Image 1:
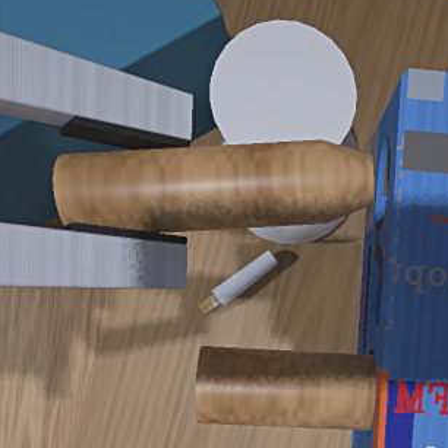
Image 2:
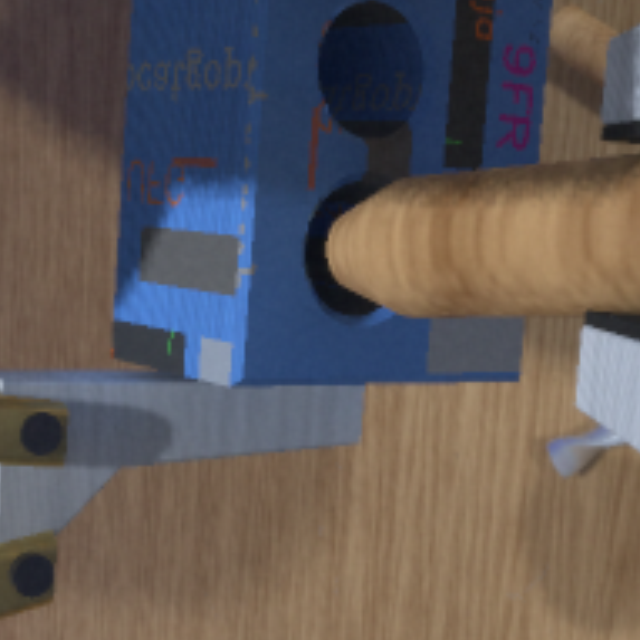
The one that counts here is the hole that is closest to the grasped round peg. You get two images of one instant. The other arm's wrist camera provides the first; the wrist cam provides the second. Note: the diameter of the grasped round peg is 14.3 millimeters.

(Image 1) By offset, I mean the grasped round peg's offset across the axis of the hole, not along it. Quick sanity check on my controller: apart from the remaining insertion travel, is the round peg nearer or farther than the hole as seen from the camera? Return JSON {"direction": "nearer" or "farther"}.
{"direction": "nearer"}

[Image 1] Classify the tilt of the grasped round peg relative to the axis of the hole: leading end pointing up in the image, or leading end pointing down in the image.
up

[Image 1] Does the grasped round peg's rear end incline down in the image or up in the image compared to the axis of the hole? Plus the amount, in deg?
down, 7 degrees

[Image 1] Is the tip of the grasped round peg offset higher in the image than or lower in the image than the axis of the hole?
higher

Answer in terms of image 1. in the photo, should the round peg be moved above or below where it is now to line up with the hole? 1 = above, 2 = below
2

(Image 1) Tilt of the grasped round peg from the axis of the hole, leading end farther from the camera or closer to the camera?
closer

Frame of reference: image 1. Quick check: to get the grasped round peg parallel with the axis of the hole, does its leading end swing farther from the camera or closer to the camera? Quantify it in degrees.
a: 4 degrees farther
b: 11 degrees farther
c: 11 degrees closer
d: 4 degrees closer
a
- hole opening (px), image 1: [382, 184]
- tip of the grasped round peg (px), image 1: [372, 179]
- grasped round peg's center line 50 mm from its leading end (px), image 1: [92, 195]
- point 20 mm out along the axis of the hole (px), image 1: [272, 175]
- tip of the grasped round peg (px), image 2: [355, 251]
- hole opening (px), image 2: [365, 249]
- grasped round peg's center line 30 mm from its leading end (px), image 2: [585, 237]
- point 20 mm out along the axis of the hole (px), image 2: [494, 263]
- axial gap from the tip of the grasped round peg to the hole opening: 0.22 cm
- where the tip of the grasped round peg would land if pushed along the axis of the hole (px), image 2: [342, 249]
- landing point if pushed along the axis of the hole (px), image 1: [384, 180]
